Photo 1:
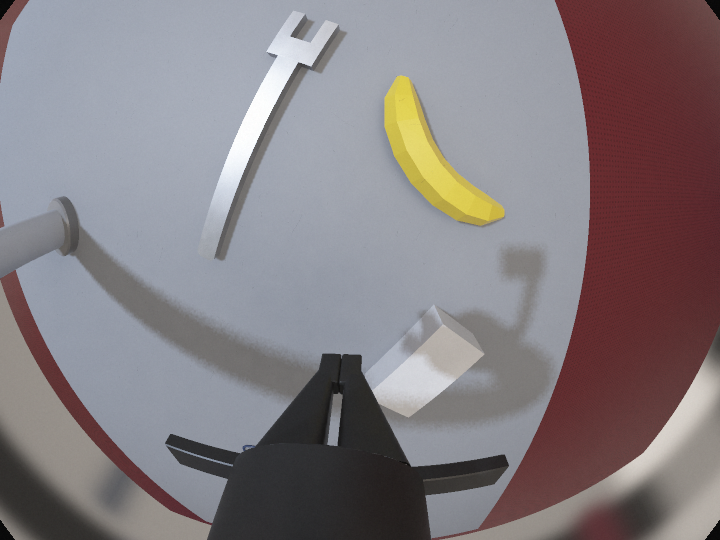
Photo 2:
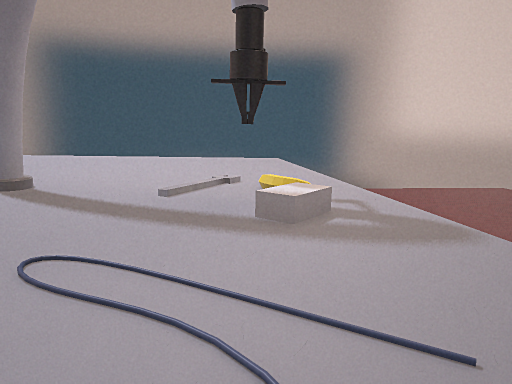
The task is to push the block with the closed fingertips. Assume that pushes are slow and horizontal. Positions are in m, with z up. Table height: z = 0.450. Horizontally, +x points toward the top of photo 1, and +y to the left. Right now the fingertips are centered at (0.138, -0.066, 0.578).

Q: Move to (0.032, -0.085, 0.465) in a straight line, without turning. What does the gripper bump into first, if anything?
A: The block
